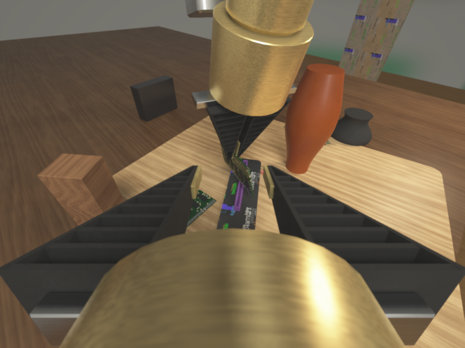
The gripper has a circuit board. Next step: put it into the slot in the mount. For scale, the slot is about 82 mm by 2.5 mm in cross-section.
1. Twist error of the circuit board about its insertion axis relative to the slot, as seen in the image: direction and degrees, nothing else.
counterclockwise 34°
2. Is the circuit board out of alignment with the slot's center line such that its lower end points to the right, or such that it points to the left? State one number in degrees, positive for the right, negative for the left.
10
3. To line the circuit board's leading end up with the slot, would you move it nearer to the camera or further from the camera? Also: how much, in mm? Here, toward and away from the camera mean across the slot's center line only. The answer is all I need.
1 mm nearer
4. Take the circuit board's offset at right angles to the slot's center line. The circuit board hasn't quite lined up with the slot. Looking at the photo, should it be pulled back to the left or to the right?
It should be pulled back to the right.
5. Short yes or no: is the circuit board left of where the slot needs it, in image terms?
Yes
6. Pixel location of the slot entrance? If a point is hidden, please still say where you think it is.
(241, 180)
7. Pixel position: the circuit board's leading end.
(237, 177)
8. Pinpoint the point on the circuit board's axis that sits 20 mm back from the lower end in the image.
(234, 164)
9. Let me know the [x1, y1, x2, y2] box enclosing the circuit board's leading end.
[224, 161, 252, 196]
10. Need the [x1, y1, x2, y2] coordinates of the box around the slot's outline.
[236, 161, 246, 205]
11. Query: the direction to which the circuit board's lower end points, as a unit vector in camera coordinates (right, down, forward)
[0.16, 0.76, 0.64]
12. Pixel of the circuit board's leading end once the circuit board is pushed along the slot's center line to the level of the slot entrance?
(237, 180)
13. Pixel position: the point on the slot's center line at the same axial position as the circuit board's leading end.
(242, 178)
